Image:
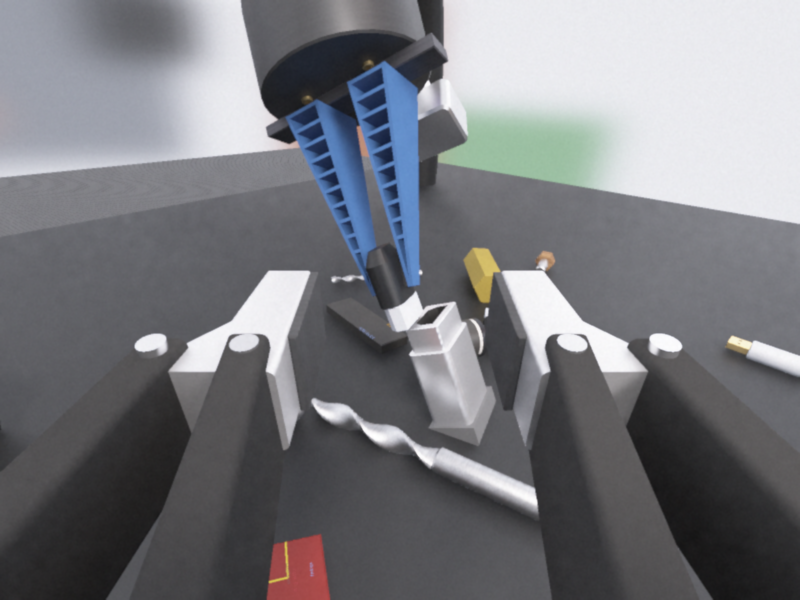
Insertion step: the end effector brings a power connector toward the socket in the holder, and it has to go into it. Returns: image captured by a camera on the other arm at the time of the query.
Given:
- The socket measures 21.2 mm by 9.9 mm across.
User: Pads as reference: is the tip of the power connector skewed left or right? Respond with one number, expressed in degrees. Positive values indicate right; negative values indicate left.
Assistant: -1
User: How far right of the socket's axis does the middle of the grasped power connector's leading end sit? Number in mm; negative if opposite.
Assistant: -11.7
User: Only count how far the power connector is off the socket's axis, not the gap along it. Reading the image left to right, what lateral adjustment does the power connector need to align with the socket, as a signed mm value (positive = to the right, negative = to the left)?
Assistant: +11.7 mm
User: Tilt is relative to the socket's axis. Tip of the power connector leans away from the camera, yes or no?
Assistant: No
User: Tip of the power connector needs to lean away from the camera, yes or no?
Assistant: Yes
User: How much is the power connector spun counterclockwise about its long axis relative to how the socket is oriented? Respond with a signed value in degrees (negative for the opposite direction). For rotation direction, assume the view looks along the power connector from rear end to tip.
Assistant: 3
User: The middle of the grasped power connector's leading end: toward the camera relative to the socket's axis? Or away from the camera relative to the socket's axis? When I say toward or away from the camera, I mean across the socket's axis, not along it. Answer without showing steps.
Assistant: toward
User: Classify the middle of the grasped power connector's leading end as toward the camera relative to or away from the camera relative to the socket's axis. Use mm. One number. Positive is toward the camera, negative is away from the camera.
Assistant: 3.1
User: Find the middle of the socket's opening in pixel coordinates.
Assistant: (431, 315)
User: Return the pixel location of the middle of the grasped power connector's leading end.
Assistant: (407, 322)
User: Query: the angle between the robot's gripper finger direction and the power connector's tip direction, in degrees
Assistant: 17°
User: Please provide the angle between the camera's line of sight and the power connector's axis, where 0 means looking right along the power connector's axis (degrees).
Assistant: 74°
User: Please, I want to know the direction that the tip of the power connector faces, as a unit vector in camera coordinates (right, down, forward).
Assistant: [0.34, 0.91, 0.23]
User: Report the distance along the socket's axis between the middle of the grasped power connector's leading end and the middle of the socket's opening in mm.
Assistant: 1.4 mm
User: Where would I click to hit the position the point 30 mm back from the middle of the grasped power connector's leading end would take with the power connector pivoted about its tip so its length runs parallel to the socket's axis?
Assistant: (386, 262)
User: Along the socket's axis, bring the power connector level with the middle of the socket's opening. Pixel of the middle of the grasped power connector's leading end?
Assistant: (408, 325)
